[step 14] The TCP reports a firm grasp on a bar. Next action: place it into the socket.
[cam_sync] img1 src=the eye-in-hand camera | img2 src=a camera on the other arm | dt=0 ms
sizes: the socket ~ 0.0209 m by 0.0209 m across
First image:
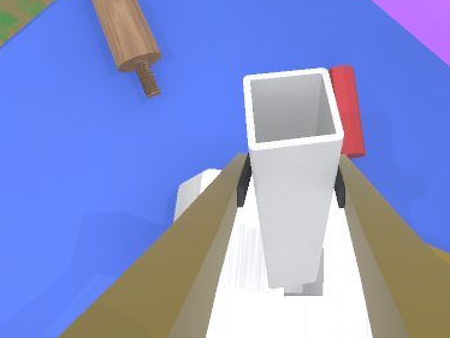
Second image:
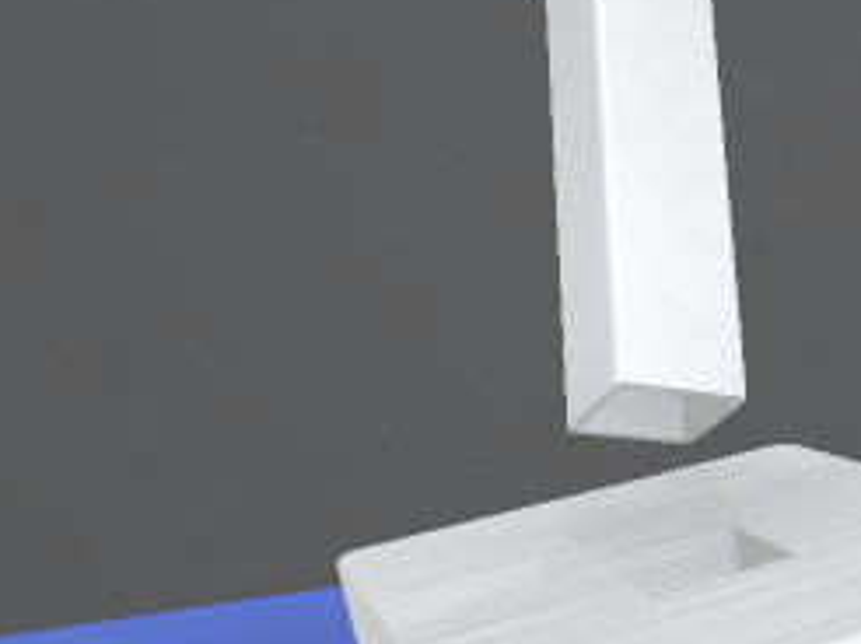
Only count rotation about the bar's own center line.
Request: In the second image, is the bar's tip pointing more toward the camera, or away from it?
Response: Toward
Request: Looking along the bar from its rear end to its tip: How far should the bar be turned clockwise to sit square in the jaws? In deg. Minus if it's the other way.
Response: 8
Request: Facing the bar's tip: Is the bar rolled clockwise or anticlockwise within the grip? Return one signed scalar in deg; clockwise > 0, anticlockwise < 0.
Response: 8
